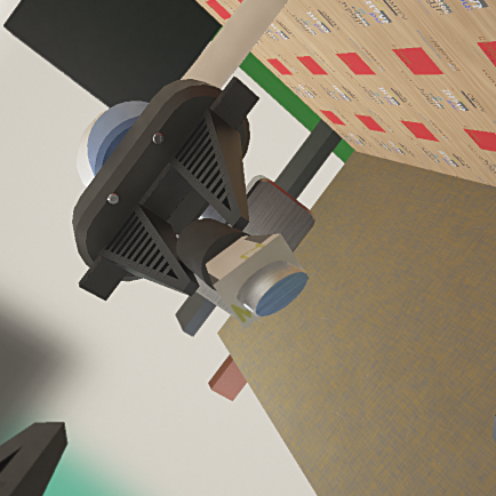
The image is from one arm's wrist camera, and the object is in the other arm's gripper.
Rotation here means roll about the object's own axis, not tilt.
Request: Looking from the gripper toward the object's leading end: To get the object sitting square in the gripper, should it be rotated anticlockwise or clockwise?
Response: clockwise
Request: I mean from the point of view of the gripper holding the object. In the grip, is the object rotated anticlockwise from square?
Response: yes
